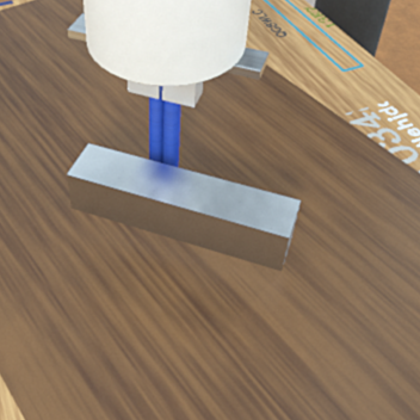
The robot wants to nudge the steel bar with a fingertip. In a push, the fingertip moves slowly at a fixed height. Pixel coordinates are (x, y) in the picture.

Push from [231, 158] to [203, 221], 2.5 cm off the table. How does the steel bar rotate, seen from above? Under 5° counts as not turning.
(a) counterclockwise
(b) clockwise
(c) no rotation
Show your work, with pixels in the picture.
In the picture, it goes mostly down.
The center of mass is at [180, 204]. Projected to the push's height, it's at [181, 192].
The push's line passes right of the center of mass.
Pushing down, right of the center of mass, turns it clockwise.
Answer: b
